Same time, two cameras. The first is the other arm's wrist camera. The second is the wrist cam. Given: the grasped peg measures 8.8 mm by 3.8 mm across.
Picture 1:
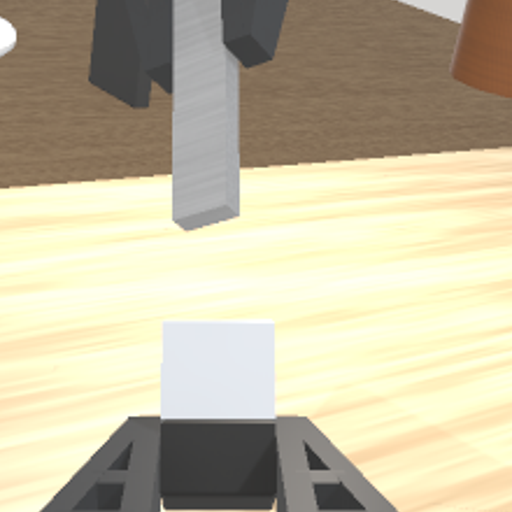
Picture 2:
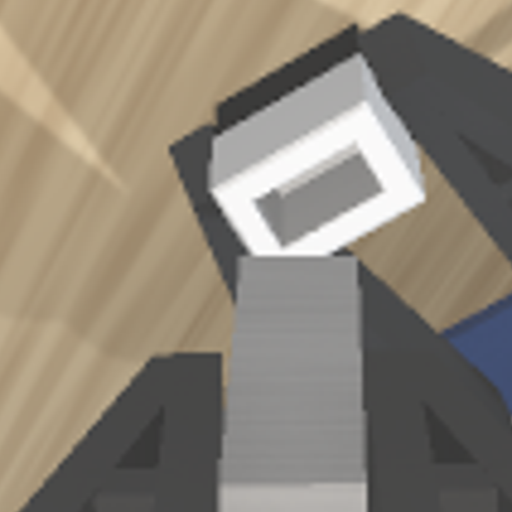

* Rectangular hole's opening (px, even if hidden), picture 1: (217, 332)
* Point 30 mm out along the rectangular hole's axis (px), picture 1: (217, 135)
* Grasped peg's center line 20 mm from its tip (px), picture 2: (296, 381)
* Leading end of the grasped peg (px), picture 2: (299, 279)
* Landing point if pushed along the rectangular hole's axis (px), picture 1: (205, 334)
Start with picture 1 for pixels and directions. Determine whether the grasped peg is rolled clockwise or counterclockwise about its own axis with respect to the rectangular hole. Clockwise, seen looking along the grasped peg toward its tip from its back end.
Clockwise
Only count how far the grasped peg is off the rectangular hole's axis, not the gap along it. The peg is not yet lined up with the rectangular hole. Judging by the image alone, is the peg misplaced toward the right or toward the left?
Toward the left
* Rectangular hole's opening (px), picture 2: (317, 197)
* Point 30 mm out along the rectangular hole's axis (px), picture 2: (326, 341)
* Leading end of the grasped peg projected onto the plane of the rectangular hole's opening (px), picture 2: (296, 200)
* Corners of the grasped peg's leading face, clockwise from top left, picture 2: (240, 255), (357, 254), (357, 302), (241, 303)
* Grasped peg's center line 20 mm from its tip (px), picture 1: (205, 95)
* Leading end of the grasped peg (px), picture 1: (205, 218)
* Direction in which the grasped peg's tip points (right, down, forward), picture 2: [0.02, -0.42, 0.91]
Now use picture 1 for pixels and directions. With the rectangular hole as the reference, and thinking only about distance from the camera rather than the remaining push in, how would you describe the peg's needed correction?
Closer to the camera
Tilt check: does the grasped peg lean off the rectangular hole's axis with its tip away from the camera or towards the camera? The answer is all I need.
Towards
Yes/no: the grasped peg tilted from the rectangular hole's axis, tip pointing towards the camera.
Yes
